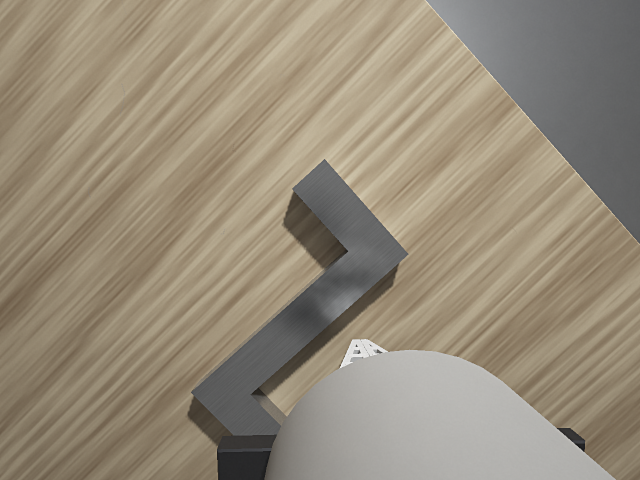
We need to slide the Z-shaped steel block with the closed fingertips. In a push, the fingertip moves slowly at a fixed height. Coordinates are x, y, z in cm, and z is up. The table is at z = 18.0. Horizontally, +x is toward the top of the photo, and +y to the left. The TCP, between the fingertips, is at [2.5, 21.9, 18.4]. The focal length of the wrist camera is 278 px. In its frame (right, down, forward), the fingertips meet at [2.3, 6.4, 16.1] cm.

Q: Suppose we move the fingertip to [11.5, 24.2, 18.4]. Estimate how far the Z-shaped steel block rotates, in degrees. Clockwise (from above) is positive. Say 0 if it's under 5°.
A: -32

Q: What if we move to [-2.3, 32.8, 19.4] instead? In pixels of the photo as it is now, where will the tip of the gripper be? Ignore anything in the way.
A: [164, 444]

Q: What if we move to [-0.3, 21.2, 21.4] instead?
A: [384, 435]

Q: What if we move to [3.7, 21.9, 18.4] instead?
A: [360, 329]

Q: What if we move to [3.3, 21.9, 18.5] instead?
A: [360, 337]
